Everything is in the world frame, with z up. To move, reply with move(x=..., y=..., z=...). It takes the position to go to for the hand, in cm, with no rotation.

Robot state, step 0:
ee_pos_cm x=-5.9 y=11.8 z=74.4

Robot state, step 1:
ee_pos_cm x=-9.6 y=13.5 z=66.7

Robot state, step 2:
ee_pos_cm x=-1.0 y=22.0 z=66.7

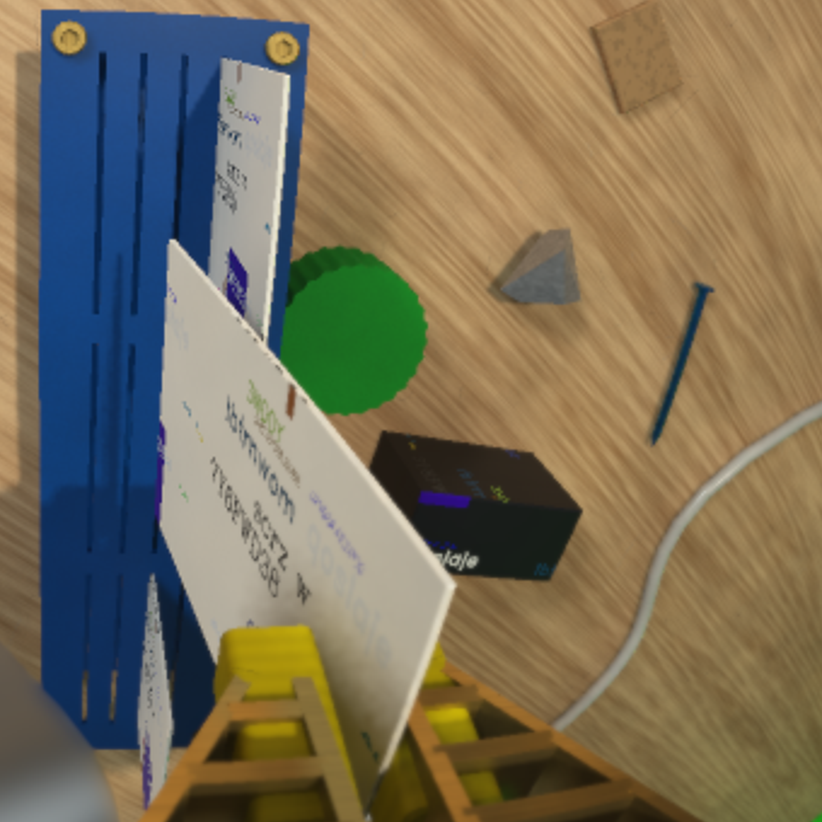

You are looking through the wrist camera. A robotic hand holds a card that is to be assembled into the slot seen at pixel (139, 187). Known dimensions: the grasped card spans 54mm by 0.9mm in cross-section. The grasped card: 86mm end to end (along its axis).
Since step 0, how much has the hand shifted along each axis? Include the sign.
x=4.9 y=10.2 z=-7.7
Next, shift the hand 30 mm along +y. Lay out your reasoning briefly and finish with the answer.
Now at x=-1.0 y=22.0 z=66.7
Move by x=0.0 y=3.0 z=0.0
x: -1.0 + 0.0 = -1.0
y: 22.0 + 3.0 = 25.0
z: 66.7 + 0.0 = 66.7
So: move(x=-1.0, y=25.0, z=66.7)
